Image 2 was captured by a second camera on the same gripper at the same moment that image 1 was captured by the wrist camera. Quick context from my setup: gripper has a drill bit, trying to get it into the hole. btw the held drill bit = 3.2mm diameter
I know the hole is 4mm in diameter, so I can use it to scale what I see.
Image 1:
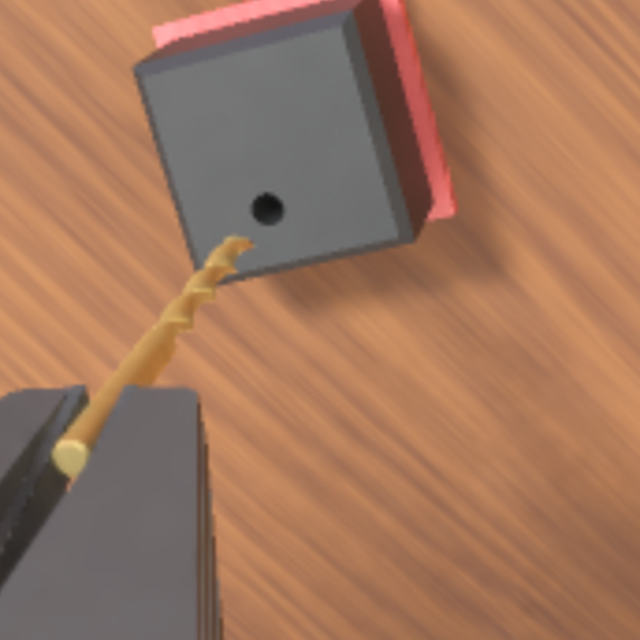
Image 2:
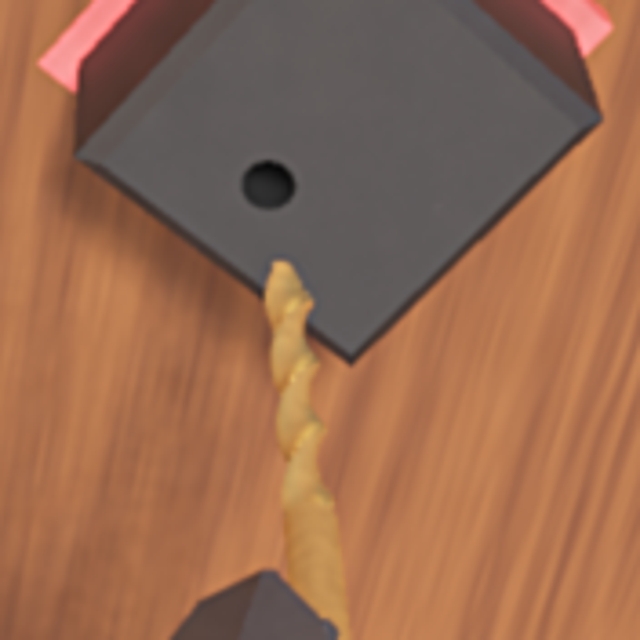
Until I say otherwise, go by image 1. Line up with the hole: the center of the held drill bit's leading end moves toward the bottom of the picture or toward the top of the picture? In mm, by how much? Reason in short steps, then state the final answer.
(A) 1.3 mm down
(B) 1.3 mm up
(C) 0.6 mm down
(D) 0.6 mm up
Leading end at (239, 242), hole at (267, 209)
Gap along the axis ≈ 14.4 mm
Pushed straight in, it lands at (270, 204)
Its miss has a component of 5.3 px toward the top of the picture
Scale that way ≈ 8.34 px/mm
Offset = 5.3 / 8.34 = 0.6 mm
Final answer: C

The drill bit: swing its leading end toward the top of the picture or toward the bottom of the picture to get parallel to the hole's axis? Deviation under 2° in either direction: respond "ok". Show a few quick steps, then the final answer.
Leading end at (239, 242)
50 mm back along its center line: (86, 439)
If it were straight, that would be at (86, 439)
The difference has a component of 0.0 px toward the bottom of the picture
At about 11.69 px/mm, that's 0.0 / 11.69 = 0.0 mm
Its back end leans asin(0.0 / 50) = 0° that way
Final answer: ok

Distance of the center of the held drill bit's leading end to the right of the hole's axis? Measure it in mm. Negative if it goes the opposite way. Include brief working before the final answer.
Leading end at (239, 242), hole at (267, 209)
Gap along the axis ≈ 14.4 mm
Pushed straight in, it lands at (270, 204)
Its miss has a component of 3.2 px right
Scale that way ≈ 8.43 px/mm
Offset = 3.2 / 8.43 = 0.4 mm
Final answer: 0.4

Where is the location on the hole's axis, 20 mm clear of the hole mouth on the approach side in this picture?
(223, 265)

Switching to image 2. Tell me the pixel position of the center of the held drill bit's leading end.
(287, 280)

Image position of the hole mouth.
(268, 185)

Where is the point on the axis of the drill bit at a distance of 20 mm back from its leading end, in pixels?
(302, 435)

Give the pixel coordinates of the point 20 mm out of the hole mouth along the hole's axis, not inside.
(280, 321)

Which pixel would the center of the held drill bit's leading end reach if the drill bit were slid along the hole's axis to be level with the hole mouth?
(278, 184)
